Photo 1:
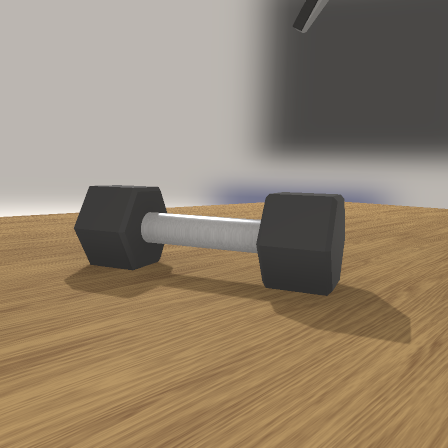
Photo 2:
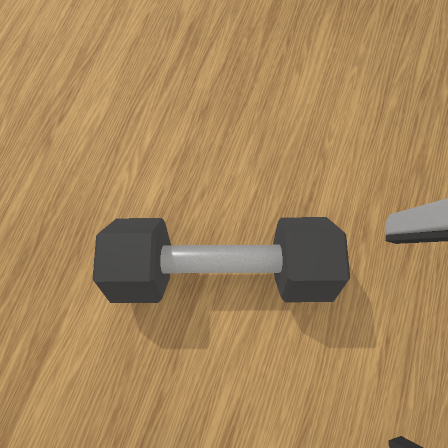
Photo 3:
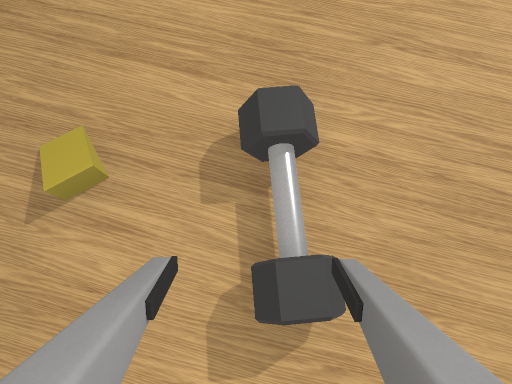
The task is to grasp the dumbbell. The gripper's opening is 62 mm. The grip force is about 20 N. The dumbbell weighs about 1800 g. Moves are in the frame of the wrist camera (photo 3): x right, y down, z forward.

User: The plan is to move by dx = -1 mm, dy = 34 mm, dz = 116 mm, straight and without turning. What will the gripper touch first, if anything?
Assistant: The dumbbell
